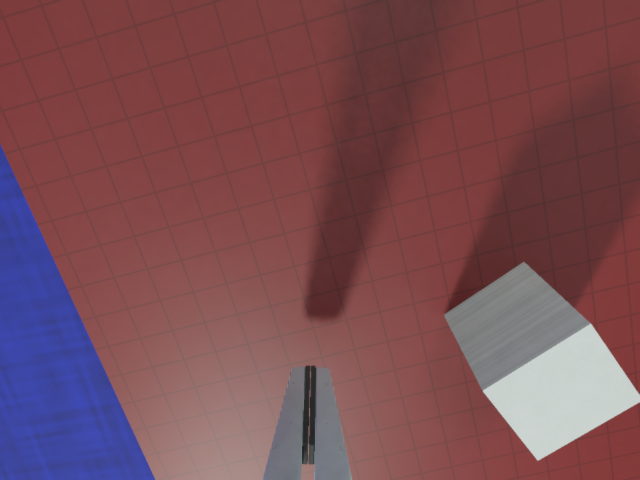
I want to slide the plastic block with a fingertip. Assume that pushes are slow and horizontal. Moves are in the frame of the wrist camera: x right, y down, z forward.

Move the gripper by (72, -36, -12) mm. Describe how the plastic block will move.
It slides, and turns clockwise by about 10° (seen from above).
